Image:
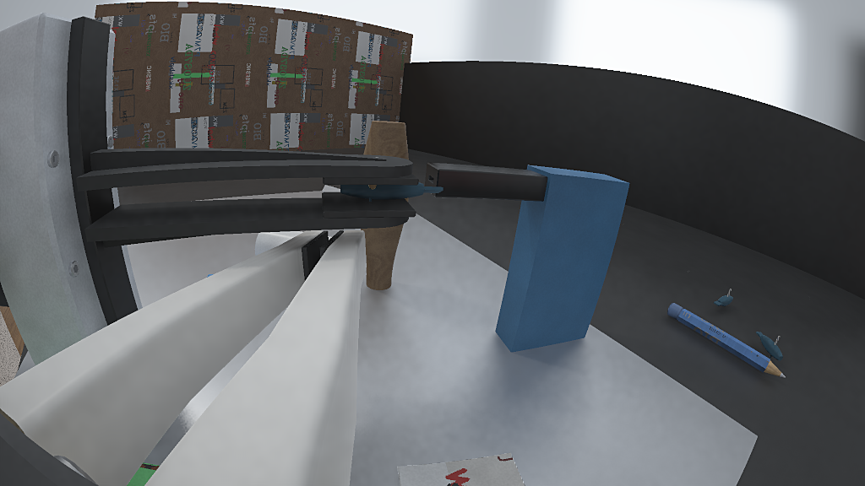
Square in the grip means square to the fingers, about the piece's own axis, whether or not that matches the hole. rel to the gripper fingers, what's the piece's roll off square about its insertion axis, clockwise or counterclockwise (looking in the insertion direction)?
counterclockwise
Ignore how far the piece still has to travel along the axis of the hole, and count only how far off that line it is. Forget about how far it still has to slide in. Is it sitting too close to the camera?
Yes
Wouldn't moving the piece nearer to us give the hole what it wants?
No
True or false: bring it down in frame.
False
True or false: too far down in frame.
True
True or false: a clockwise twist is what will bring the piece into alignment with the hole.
True
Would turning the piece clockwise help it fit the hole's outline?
Yes.
